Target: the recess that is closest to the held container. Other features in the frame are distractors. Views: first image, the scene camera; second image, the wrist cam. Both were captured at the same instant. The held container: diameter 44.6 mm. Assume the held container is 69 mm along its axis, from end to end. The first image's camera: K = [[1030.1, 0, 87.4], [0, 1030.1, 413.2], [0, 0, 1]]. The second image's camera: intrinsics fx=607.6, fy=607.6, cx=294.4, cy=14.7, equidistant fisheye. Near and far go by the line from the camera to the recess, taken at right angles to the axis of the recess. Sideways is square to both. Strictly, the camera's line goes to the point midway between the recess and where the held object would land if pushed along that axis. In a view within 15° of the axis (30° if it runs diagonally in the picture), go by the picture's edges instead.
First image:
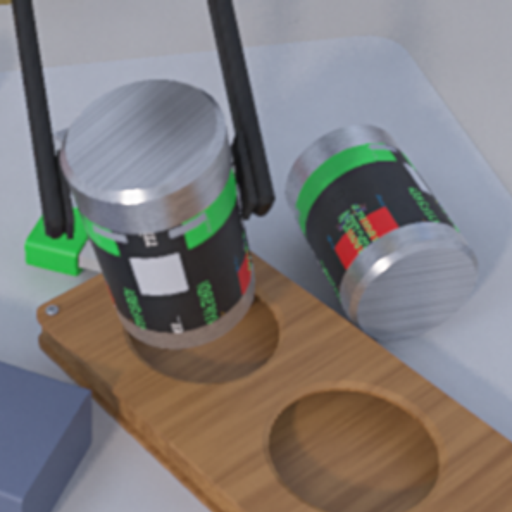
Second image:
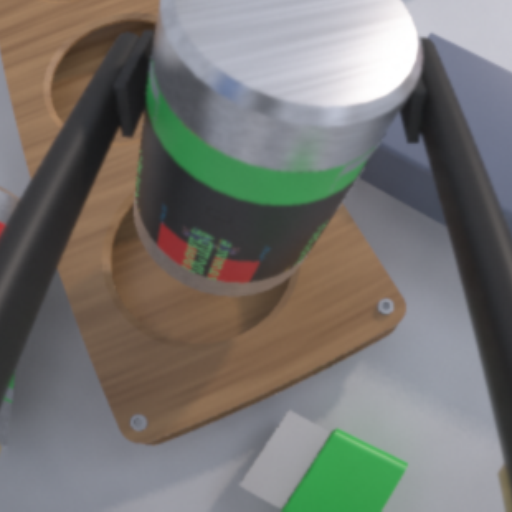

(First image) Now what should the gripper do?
Tilt the held container's top 12 deg to the right and 11 deg further from the camera, pivoting on its leading end. Move the held container 7 mm to the right and 6 mm further from the camera. Then guide it straight in.
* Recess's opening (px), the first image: (204, 324)
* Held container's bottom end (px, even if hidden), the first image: (185, 294)
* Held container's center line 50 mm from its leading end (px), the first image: (154, 185)
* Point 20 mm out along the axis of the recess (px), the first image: (208, 279)
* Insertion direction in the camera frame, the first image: [0.02, 0.66, 0.75]
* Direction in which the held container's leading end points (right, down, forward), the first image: [0.25, 0.51, 0.82]
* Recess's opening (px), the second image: (199, 252)
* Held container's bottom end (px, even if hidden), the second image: (224, 215)
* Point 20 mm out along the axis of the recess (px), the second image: (188, 224)
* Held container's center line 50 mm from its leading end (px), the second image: (271, 85)
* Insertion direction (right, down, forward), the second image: [0.00, 0.67, 0.74]
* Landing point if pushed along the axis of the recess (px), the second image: (230, 241)
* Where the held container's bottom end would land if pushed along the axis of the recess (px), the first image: (182, 335)

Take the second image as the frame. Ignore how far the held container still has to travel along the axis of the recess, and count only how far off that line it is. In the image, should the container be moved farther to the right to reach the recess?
No

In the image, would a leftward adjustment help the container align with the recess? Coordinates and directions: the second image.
Yes
